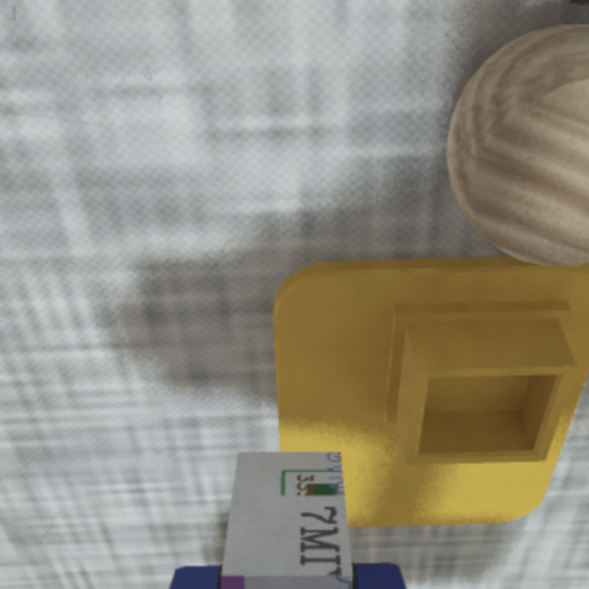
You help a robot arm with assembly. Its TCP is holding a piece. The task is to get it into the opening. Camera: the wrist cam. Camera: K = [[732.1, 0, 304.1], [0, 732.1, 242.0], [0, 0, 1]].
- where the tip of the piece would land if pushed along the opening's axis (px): (289, 445)
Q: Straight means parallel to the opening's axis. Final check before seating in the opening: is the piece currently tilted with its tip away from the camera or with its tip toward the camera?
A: It is tilted with its tip 21° away from the camera.
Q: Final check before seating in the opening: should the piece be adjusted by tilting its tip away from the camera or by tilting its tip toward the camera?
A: It should be adjusted by tilting its tip 21° toward the camera.
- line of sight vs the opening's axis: 54°
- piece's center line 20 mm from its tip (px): (287, 583)
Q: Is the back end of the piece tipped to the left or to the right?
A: right
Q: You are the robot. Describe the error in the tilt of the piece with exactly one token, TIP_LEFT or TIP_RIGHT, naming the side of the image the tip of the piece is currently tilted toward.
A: TIP_LEFT
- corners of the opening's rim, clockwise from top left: (429, 380), (558, 376), (534, 453), (418, 456)
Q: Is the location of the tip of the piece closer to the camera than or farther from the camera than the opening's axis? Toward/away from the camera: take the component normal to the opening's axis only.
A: farther
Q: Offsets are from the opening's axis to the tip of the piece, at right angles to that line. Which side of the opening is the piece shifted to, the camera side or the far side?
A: The far side, 1 mm.
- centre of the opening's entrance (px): (484, 418)
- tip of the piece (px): (289, 494)
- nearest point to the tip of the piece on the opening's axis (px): (497, 467)
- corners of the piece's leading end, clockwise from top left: (238, 451), (340, 451), (338, 536), (240, 536)
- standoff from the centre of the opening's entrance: 10 mm
